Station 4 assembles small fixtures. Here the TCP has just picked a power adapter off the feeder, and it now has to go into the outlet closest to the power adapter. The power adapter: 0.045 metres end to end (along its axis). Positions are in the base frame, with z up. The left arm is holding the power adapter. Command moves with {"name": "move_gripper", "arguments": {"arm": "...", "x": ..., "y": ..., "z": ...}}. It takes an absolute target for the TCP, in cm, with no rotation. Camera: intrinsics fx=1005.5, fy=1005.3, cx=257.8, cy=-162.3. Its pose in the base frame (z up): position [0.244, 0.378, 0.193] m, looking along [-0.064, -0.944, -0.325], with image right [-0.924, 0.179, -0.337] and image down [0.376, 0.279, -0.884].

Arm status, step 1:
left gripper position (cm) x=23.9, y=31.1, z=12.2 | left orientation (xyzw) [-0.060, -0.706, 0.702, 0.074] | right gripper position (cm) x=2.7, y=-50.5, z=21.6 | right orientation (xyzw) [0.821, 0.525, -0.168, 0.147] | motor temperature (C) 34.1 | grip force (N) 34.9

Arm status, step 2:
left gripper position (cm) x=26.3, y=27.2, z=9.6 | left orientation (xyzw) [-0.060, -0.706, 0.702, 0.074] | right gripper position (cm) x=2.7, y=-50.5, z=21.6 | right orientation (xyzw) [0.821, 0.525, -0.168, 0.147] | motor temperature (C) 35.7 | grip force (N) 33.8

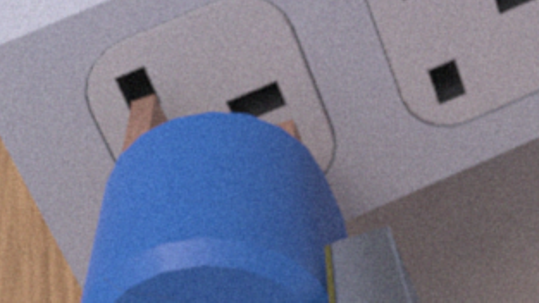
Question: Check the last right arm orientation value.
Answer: [0.821, 0.525, -0.168, 0.147]
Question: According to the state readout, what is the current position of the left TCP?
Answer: x=26.3, y=27.2, z=9.6
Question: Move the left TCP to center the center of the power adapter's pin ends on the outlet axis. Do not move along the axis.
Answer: {"name": "move_gripper", "arguments": {"arm": "left", "x": 26.4, "y": 27.2, "z": 9.8}}
